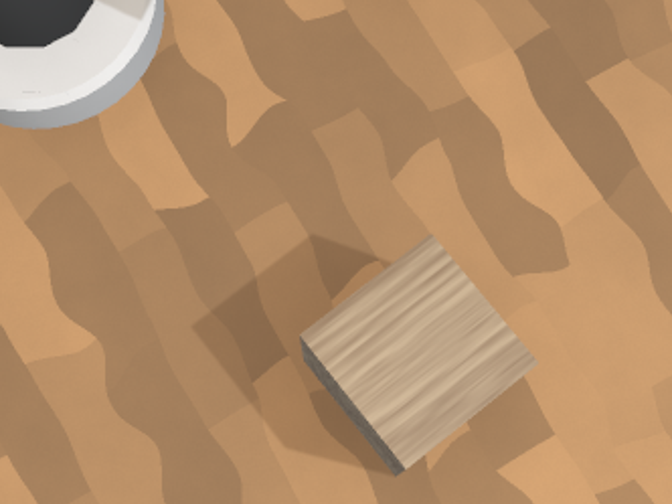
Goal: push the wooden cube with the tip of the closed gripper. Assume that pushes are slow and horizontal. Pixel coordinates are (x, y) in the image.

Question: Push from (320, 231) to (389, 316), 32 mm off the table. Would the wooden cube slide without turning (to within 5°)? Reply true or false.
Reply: true
